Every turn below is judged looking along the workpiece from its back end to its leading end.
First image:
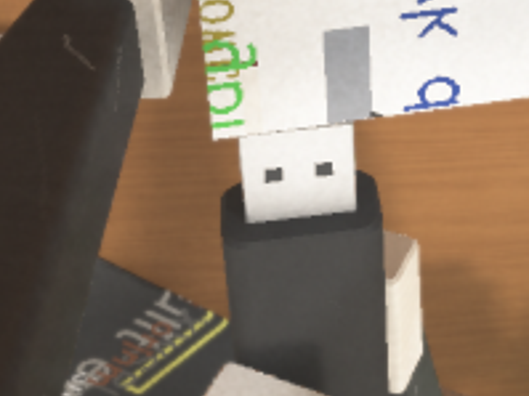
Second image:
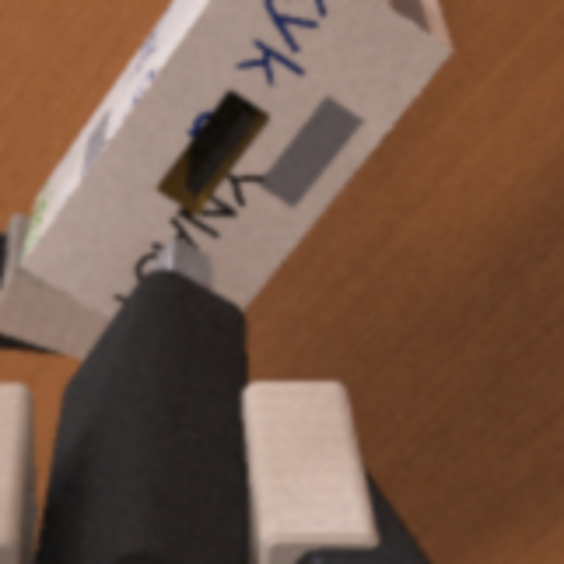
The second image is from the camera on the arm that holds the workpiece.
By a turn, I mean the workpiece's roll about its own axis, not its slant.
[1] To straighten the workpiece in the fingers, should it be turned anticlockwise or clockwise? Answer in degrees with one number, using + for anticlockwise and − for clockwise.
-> 32
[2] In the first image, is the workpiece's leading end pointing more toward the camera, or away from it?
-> Toward
